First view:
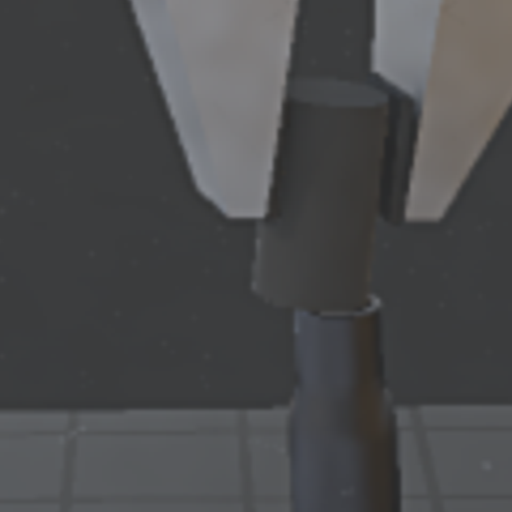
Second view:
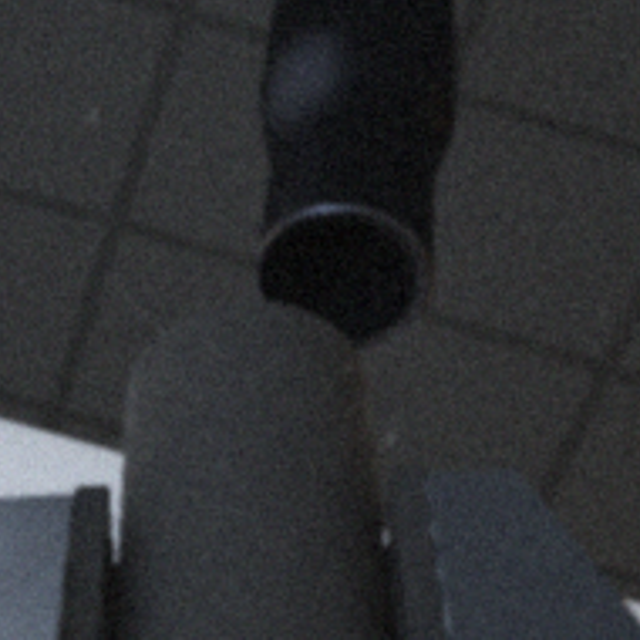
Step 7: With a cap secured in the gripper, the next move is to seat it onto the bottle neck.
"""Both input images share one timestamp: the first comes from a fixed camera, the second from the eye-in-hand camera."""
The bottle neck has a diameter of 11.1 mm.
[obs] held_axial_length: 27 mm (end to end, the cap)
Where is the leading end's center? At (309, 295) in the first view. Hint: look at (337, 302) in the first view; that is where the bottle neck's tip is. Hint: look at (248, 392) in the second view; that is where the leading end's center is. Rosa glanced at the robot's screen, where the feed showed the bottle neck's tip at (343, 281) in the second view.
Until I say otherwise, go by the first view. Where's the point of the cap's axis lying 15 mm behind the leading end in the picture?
(320, 184)

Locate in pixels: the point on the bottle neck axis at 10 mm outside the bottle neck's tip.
(334, 230)

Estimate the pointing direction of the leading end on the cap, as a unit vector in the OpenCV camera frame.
[-0.04, 0.98, 0.20]

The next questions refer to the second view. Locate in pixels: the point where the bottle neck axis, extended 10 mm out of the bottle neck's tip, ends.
(333, 411)

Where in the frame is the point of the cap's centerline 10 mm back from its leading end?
(251, 538)

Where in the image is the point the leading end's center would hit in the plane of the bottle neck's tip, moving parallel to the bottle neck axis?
(254, 349)

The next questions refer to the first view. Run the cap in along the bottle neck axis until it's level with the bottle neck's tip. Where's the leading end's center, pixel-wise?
(311, 320)

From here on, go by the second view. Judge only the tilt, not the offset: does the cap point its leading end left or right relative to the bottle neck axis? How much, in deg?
7.7° left

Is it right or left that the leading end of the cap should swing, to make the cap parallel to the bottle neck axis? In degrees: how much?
7.7° right

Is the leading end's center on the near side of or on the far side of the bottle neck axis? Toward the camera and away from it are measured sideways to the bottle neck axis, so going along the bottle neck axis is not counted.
far side

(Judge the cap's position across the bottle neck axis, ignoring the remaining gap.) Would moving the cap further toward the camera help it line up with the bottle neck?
Yes
